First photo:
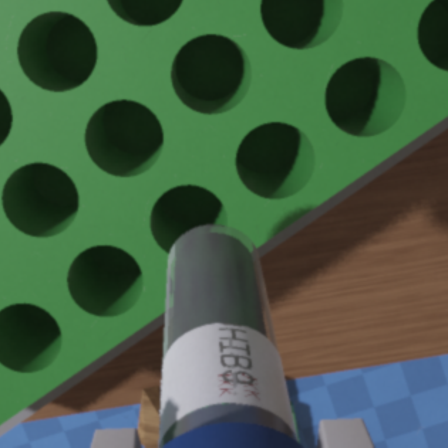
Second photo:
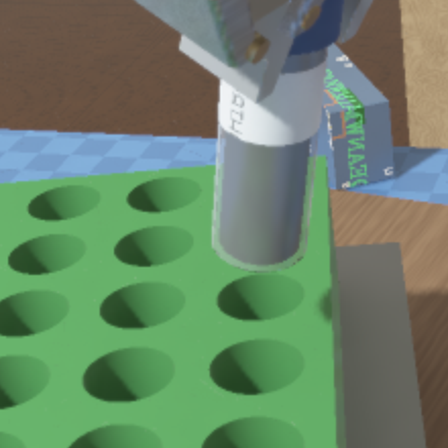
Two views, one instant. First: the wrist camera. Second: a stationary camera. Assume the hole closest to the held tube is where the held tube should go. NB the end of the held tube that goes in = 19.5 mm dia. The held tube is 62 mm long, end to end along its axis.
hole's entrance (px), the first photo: [188, 222]
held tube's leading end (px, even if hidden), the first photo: [213, 261]
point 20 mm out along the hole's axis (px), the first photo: [186, 252]
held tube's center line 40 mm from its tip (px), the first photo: [226, 420]
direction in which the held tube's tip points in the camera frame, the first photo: [0.00, -0.34, 0.94]
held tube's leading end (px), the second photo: [258, 246]
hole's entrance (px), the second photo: [256, 366]
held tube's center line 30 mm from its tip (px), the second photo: [269, 121]
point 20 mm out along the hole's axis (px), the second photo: [245, 285]
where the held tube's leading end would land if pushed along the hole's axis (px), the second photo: [272, 351]
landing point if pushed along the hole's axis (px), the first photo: [211, 221]
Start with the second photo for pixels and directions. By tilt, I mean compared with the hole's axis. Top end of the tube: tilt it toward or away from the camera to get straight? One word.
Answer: away
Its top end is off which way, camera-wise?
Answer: Toward the camera.
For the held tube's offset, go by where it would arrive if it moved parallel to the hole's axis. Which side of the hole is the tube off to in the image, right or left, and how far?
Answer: Right, 3.6 mm
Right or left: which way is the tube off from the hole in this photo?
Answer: It's off to the right.
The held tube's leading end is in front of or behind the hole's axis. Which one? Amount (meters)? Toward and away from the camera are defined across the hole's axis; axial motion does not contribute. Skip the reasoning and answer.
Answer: behind, 0.0045 m
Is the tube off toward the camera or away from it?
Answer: away
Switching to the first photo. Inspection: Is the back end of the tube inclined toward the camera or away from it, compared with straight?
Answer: The back end is inclined 12° away from the camera.
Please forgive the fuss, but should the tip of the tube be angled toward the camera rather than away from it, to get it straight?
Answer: No
